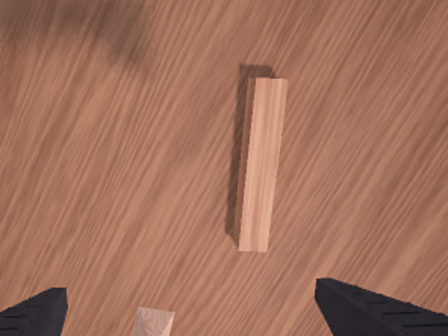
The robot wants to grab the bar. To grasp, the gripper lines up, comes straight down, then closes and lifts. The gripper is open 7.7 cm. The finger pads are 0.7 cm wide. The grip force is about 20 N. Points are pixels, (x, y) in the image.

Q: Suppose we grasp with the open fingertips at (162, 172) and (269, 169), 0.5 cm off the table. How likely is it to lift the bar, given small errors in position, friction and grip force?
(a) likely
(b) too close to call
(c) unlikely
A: b
